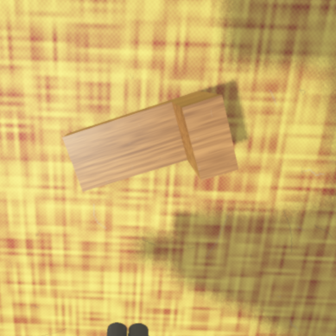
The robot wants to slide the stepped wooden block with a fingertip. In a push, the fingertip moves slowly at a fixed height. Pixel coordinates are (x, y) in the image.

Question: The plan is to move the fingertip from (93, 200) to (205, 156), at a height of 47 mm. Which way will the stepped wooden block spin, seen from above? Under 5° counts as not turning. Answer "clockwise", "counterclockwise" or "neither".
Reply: counterclockwise

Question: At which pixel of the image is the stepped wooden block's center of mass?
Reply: (161, 138)

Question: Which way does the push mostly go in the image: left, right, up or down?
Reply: right
